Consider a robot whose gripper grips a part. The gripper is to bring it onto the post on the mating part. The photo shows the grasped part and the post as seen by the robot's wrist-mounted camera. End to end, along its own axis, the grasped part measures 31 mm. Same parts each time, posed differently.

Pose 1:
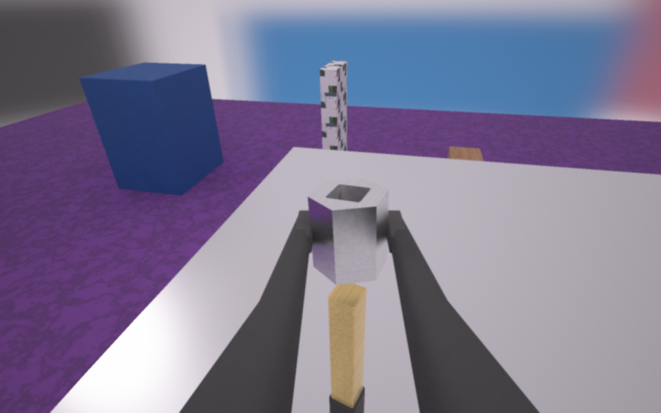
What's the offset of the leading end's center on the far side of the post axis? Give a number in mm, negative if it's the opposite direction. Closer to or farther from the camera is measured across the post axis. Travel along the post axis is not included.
-0.9

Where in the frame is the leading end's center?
(350, 263)

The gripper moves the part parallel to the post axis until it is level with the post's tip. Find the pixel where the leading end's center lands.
(350, 294)

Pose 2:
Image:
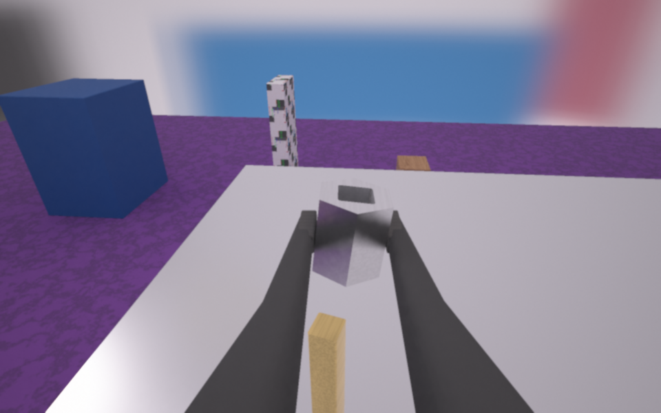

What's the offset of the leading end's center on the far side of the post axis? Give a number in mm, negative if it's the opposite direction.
7.0

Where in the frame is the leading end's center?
(345, 263)

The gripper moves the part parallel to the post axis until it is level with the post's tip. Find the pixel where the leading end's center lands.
(344, 313)

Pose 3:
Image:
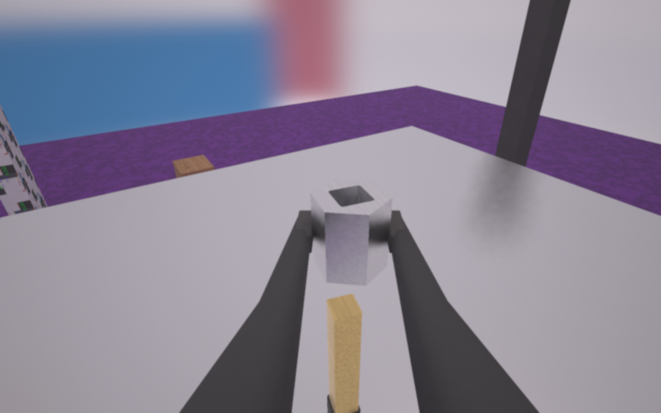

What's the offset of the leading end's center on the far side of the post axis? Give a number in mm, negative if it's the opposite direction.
-0.5

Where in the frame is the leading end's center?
(349, 263)

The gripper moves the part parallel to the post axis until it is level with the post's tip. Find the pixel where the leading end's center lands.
(349, 307)
